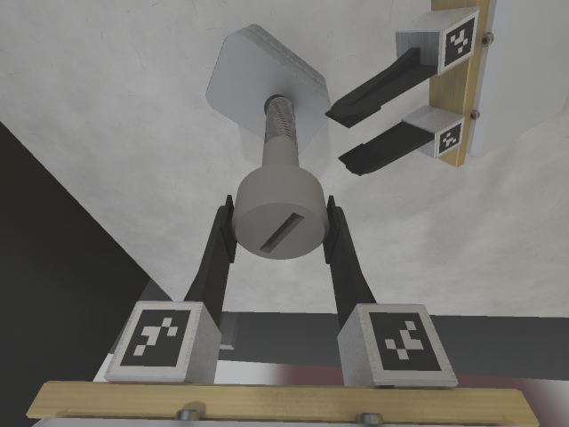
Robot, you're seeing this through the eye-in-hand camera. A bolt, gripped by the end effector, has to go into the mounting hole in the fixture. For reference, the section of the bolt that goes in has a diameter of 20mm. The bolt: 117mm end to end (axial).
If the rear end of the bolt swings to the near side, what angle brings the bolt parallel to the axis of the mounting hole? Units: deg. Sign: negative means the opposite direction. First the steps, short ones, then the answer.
If it were straight, the bolt would be seen about 19° from end-on
It's seen about 22° from end-on
Its rear end leans 22 - 19 = 3° to the far side, so its tip points to the near side
Answer: 3

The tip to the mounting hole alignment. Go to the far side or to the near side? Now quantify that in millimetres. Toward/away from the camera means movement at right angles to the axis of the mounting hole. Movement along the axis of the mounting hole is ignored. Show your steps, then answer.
Tip at (280, 110), mounting hole at (277, 109)
Gap along the axis ≈ 3.1 mm
Pushed straight in, it lands at (281, 109)
Its miss has a component of 1.2 px to the near side
Scale that way ≈ 1.41 px/mm
Offset = 1.2 / 1.41 = 0.9 mm
Answer: far side, 0.9 mm

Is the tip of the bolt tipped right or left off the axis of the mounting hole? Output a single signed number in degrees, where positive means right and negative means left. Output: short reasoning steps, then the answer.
Tip at (280, 110)
50 mm back along its center line: (280, 145)
If it were straight, that would be at (273, 141)
The difference has a component of 7.9 px right
At about 1.74 px/mm, that's 7.9 / 1.74 = 4.5 mm
Its rear end leans asin(4.5 / 50) = 5° that way, so its tip points left
Answer: -5

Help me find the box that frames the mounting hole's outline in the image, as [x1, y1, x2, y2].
[264, 94, 291, 123]

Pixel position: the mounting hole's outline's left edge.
(264, 105)

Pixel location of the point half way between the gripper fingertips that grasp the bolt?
(280, 215)

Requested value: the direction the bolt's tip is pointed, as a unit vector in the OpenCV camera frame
[0.01, -0.73, 0.68]
